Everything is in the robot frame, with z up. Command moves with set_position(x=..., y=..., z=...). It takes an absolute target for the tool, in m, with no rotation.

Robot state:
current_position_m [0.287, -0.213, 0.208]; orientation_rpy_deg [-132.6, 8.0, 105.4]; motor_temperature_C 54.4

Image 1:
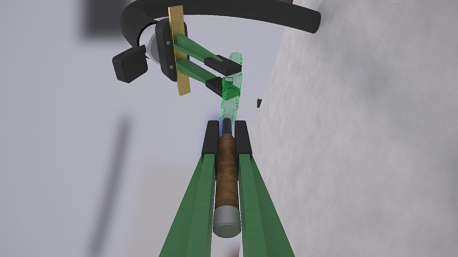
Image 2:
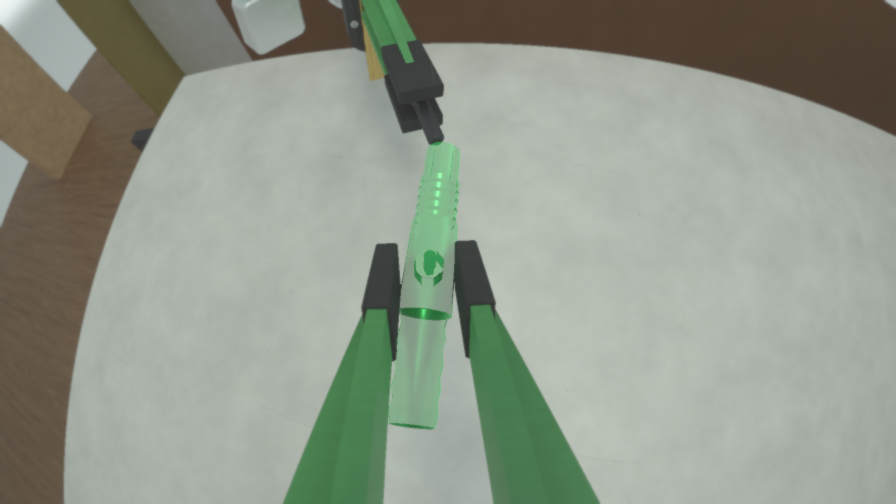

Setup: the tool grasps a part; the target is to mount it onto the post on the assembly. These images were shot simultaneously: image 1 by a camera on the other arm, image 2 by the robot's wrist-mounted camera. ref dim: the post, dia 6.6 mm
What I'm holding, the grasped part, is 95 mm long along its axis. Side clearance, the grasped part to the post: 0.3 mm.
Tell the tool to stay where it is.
set_position(x=0.287, y=-0.213, z=0.208)
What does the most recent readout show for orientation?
[-132.6, 8.0, 105.4]
